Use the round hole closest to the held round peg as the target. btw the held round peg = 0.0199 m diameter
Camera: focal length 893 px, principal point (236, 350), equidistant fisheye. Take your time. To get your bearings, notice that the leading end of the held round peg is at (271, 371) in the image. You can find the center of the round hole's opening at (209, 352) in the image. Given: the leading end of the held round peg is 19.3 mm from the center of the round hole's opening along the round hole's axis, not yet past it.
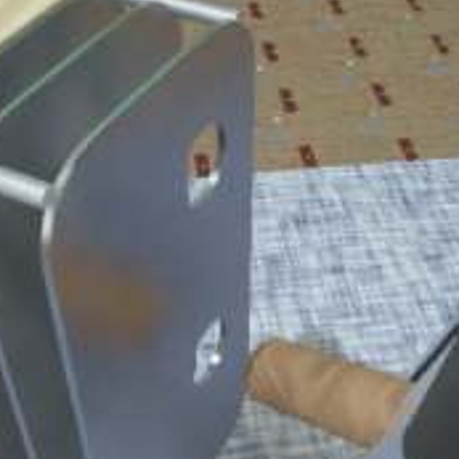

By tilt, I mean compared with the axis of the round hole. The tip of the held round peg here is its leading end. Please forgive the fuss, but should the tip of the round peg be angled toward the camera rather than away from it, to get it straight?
Yes
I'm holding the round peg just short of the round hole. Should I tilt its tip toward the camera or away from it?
Toward the camera.
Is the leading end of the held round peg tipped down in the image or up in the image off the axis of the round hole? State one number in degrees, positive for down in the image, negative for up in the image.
1
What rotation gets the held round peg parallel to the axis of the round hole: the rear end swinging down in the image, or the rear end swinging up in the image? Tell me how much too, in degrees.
Down, 1 deg
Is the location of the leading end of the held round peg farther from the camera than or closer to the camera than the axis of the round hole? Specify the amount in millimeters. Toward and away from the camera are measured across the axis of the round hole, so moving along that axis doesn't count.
Hard to tell from this view: probably between 4 mm closer and 7 mm farther. I'd look again from closer, or from another side.
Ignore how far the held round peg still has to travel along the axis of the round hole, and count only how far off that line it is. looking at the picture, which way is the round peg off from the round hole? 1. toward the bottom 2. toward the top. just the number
2
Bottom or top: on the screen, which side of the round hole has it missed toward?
top
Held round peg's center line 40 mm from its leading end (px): (370, 408)
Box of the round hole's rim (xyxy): [191, 318, 226, 385]
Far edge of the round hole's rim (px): (219, 356)
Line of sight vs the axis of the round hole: 71 deg
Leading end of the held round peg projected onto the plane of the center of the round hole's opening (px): (213, 347)
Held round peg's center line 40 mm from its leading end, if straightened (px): (399, 423)
